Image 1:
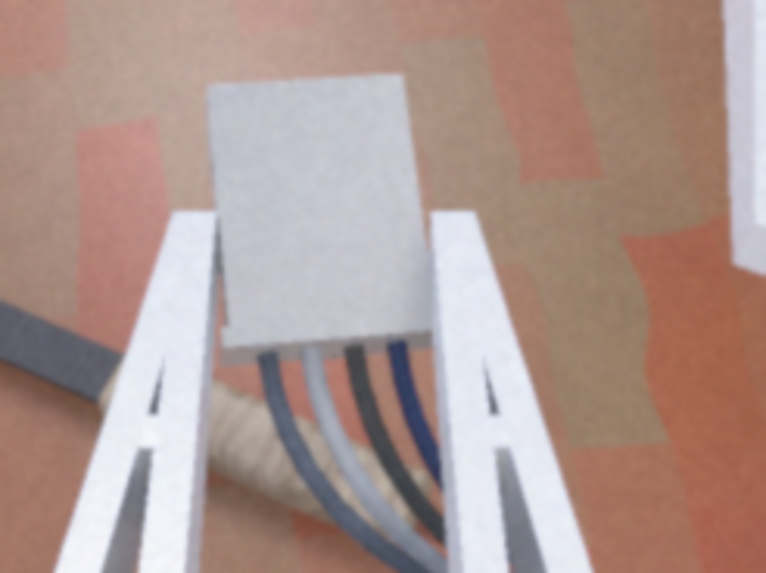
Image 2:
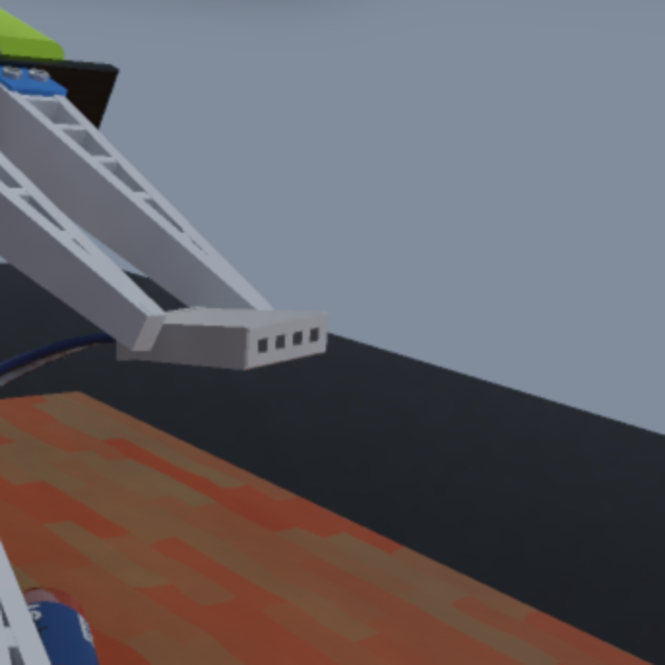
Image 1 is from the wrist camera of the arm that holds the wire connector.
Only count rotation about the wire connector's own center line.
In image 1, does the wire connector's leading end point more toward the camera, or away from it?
Away
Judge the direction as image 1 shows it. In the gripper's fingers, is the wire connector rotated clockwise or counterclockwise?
Clockwise
